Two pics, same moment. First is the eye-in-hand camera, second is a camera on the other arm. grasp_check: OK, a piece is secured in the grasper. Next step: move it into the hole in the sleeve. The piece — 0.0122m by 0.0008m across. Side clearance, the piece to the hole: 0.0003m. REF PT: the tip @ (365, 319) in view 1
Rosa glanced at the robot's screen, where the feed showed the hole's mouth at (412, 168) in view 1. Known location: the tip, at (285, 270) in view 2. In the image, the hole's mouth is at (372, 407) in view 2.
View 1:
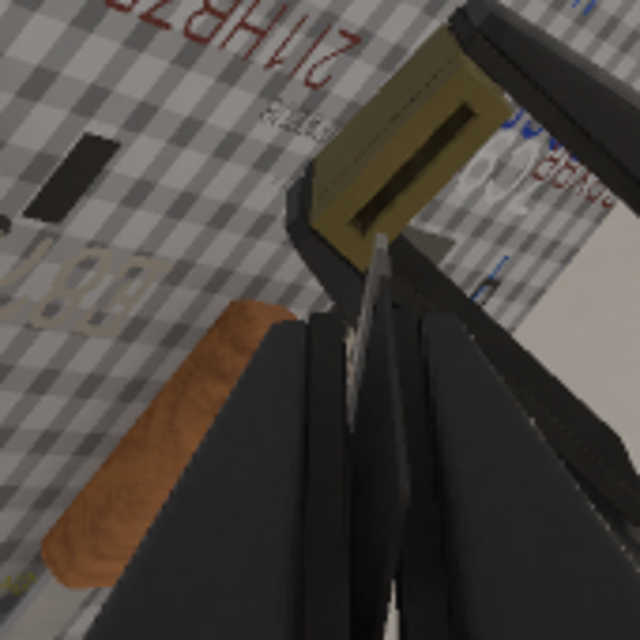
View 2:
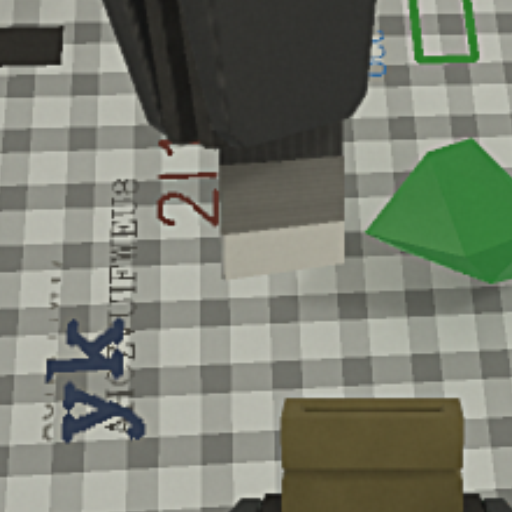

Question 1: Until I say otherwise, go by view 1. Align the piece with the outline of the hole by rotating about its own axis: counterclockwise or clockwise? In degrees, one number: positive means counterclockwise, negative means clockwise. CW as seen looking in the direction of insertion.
-33
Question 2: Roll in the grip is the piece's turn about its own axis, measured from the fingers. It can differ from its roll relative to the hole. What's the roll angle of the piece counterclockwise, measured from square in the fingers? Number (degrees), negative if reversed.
-12
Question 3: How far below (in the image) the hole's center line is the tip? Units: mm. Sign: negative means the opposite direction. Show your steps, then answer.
Tip at (365, 319), hole at (412, 168)
Gap along the axis ≈ 13.8 mm
Pushed straight in, it lands at (362, 262)
Its miss has a component of 93.2 px down in the image
Scale that way ≈ 12.92 px/mm
Offset = 93.2 / 12.92 = 7.2 mm
Answer: 7.2
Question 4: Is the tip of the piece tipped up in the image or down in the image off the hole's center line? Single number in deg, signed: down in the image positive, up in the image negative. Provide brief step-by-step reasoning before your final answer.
Tip at (365, 319)
30 mm back along its center line: (375, 505)
If it were straight, that would be at (375, 505)
The difference has a component of 0.0 px up in the image
At about 19.09 px/mm, that's 0.0 / 19.09 = 0.0 mm
Its back end leans asin(0.0 / 30) = 0° that way
Answer: 0
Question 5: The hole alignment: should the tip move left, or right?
right
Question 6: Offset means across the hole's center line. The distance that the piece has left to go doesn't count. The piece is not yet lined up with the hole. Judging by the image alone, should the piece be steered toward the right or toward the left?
Toward the right
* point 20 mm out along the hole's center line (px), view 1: (425, 240)
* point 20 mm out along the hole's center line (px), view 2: (372, 199)
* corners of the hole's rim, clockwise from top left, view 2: (304, 405), (439, 405), (440, 410), (303, 410)
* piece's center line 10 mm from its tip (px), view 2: (283, 160)
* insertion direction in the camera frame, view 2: [0.00, 0.98, 0.19]
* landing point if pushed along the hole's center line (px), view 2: (287, 416)
